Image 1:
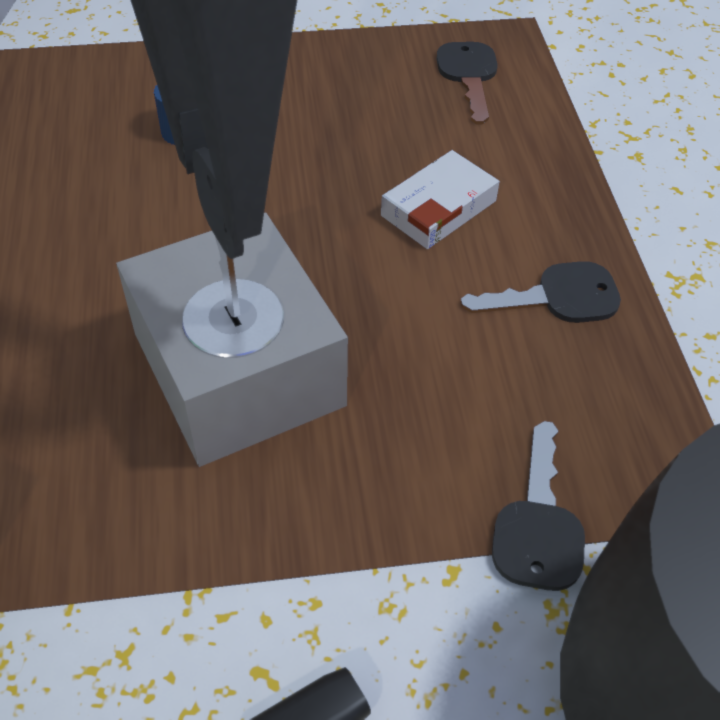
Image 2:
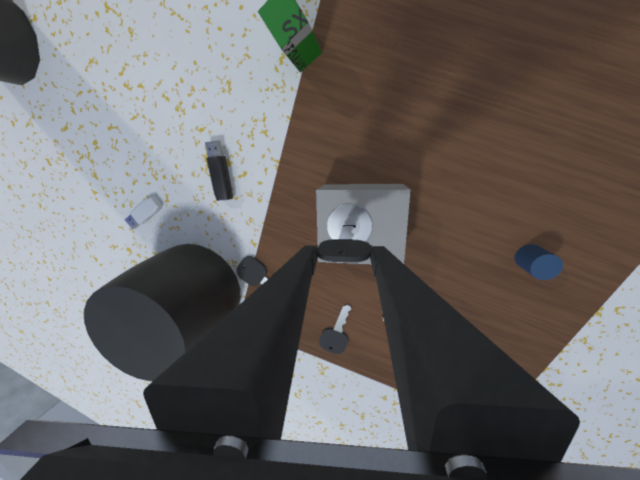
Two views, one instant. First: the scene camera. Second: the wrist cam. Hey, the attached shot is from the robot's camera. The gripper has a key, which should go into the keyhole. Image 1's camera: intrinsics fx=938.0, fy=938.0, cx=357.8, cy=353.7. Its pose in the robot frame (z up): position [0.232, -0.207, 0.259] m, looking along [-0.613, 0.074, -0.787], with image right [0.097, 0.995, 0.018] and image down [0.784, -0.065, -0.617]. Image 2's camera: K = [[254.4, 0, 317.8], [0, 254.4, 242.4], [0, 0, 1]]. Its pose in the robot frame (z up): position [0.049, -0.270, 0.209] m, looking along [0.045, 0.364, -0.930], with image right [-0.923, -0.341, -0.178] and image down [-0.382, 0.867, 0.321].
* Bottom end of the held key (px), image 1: (232, 312)
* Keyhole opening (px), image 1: (232, 315)
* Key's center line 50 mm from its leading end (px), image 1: (215, 189)
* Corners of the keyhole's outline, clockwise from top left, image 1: (223, 306), (230, 304), (242, 324), (235, 327)
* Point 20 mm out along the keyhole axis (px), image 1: (226, 271)
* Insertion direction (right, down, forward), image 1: [-0.02, 0.62, 0.79]
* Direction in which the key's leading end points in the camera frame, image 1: [-0.02, 0.62, 0.78]
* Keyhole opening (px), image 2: (349, 226)
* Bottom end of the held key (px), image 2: (349, 227)
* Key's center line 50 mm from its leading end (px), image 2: (343, 253)
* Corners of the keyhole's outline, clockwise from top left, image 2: (342, 224), (355, 225), (355, 228), (342, 227)
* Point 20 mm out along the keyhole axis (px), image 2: (347, 234)
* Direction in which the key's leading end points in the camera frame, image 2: [0.17, -0.32, 0.93]
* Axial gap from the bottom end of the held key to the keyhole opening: 1.4 mm
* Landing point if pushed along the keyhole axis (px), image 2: (349, 226)
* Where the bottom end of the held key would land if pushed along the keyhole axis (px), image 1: (233, 315)
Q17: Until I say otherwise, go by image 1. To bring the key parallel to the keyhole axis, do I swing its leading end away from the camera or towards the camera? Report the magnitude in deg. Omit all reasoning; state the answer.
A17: 0 deg
